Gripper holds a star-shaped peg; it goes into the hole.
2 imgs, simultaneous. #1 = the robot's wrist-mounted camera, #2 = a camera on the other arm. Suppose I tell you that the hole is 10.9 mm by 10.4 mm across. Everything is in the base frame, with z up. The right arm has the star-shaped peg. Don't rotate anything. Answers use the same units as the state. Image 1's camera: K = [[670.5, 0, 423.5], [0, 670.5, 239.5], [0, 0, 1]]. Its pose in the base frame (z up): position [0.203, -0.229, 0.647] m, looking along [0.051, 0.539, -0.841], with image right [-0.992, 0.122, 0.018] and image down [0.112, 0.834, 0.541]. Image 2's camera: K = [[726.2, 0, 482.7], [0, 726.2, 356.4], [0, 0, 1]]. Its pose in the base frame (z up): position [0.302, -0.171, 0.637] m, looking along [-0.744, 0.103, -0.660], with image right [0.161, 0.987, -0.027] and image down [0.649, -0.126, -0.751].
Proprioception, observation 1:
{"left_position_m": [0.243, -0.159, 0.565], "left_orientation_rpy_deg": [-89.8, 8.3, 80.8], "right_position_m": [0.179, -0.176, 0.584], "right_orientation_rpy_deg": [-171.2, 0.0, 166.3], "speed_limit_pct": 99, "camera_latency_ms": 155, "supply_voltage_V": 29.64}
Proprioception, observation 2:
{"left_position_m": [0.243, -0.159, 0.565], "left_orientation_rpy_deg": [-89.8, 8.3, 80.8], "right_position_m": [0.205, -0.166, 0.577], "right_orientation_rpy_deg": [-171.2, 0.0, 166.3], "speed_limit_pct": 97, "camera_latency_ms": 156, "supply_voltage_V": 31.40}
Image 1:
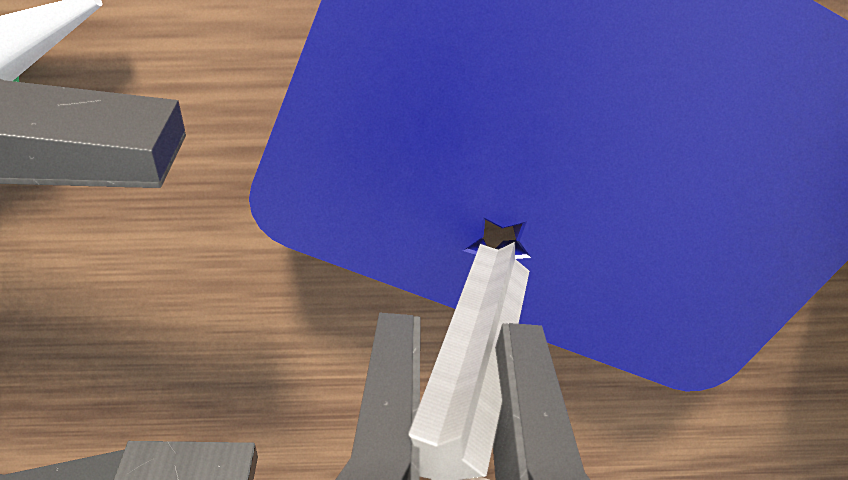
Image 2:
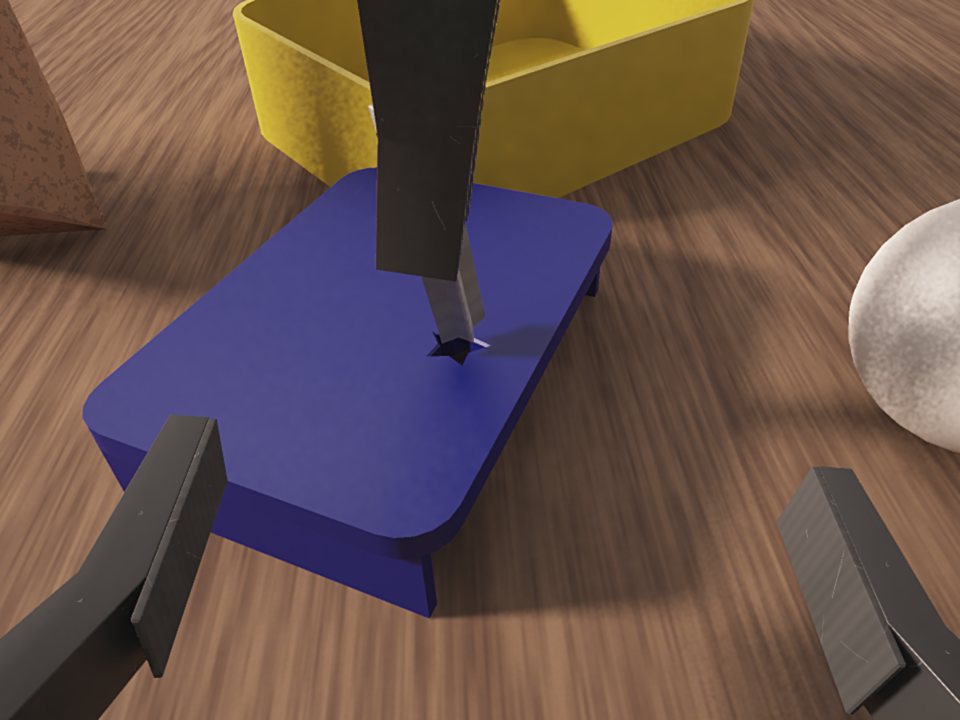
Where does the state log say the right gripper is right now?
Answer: [0.205, -0.166, 0.577]

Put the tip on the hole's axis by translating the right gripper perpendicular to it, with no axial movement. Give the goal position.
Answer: [0.205, -0.167, 0.577]

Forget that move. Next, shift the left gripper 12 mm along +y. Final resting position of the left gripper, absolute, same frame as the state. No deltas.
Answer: [0.243, -0.147, 0.565]
